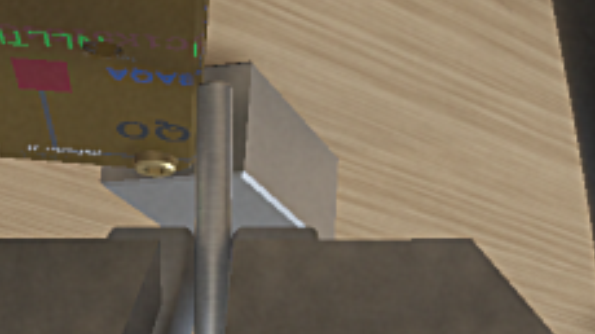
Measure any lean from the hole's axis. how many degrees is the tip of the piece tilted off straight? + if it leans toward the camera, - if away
+2°
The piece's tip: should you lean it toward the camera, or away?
away
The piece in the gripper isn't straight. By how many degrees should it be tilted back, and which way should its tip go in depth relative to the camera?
2°, tip away from the camera
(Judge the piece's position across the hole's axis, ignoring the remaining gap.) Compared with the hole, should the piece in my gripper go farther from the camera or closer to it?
It should go closer to the camera.
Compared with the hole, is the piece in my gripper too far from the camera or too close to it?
It's too far from the camera.
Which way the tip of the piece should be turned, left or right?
It should be turned to the right.
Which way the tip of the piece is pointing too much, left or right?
It points too much to the left.
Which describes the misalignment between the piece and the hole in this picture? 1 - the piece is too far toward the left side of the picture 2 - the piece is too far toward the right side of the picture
2
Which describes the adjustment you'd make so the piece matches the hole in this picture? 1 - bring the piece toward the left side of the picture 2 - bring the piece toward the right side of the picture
1
